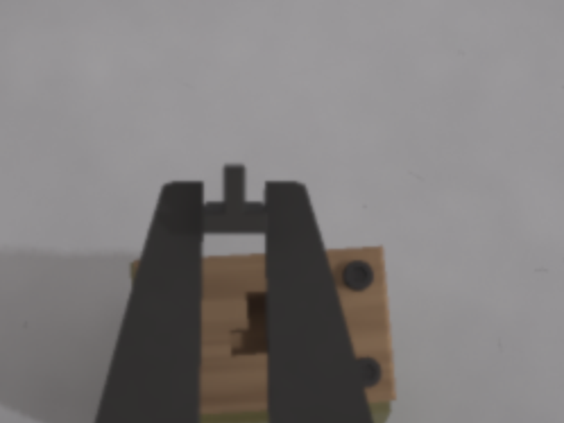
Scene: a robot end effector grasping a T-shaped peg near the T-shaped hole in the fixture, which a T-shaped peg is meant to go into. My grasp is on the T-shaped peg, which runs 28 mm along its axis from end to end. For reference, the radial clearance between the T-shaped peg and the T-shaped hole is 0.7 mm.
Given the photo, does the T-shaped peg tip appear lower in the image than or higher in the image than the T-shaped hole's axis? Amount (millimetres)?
Higher, 23.8 mm
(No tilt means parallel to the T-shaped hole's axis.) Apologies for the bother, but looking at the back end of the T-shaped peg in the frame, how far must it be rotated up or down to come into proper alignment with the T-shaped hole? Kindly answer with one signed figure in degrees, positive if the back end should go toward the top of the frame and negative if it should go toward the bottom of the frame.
+17°
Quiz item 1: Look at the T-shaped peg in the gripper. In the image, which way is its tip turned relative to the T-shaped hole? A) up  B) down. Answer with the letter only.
A
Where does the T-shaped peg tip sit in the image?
[234, 191]
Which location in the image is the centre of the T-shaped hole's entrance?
[260, 322]
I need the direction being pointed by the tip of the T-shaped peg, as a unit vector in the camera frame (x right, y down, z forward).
[0.00, -0.01, 1.00]
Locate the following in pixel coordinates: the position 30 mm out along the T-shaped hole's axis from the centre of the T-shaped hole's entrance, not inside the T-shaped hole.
[270, 303]
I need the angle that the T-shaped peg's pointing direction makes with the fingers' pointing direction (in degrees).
55°
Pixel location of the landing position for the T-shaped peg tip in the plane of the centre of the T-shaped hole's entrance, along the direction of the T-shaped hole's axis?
[233, 193]
